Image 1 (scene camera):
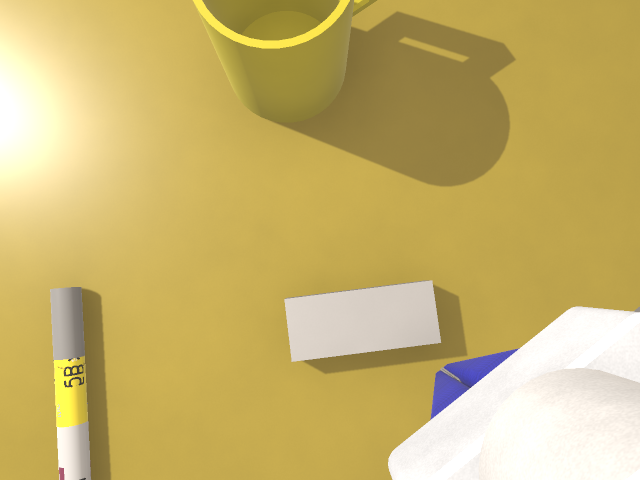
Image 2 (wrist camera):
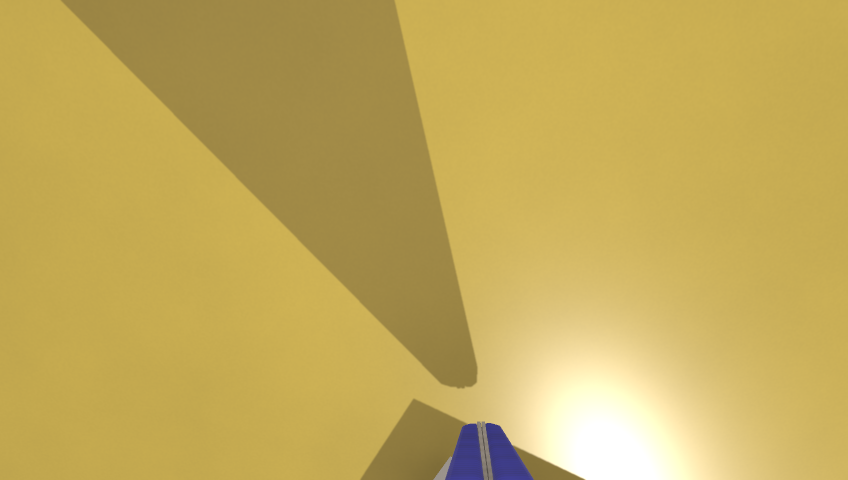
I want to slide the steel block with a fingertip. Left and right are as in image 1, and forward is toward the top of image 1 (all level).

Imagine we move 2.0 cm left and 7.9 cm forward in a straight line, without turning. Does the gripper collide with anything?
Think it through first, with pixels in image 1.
Path of the gripper's tip: (444, 372) to (407, 236)
Height above the table: 0.9 cm to 0.9 cm
After 1.5 cm, a finger hits the steel block at (440, 341).
Answer: Yes
